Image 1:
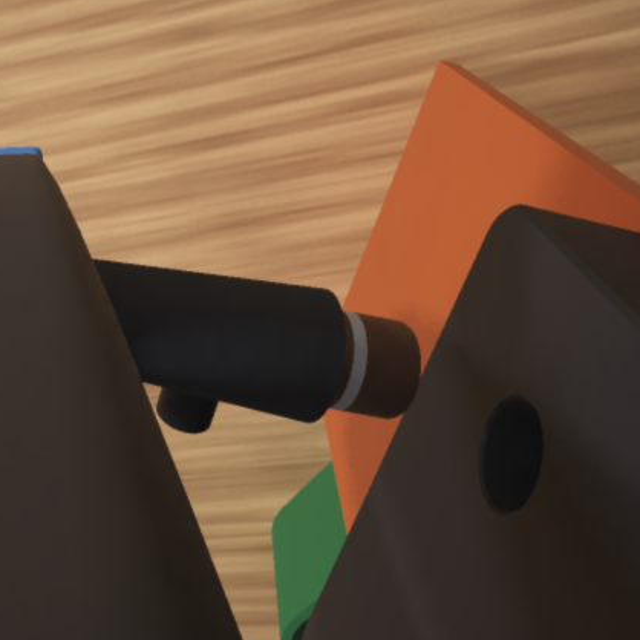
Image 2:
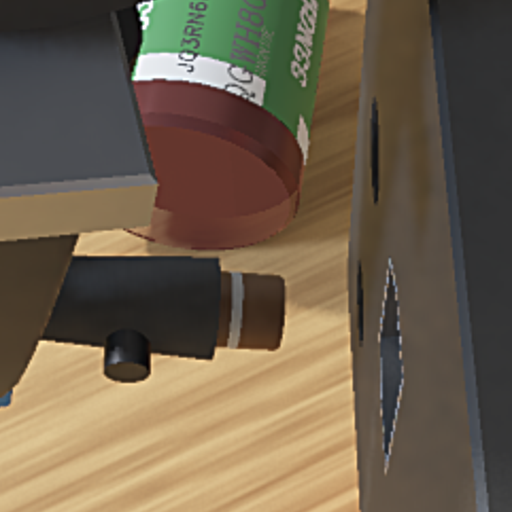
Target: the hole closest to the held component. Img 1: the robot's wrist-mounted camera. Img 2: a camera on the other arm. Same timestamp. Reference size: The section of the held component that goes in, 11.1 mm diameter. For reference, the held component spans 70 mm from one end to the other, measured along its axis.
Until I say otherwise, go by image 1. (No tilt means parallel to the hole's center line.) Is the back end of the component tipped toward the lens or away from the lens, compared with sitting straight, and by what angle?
Toward the lens, 9°
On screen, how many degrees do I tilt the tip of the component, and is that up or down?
4°, down
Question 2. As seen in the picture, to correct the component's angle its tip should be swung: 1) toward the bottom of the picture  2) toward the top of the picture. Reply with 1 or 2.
1
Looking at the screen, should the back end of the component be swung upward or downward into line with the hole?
upward
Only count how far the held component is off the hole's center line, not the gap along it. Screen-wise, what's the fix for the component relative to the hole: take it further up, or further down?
Take it further down on the screen.
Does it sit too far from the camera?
Yes.
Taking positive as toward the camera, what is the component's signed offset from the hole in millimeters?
-4.6 mm
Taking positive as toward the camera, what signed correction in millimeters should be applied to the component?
+4.6 mm
